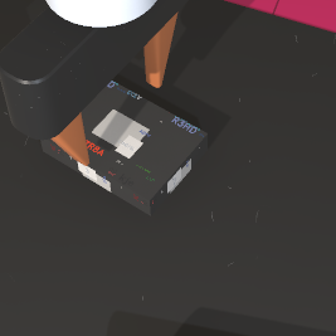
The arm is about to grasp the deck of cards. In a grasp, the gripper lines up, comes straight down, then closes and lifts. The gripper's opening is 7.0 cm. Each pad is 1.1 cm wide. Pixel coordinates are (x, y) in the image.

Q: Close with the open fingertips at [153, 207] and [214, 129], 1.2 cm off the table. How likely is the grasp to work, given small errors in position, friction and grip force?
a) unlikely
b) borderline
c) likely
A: b
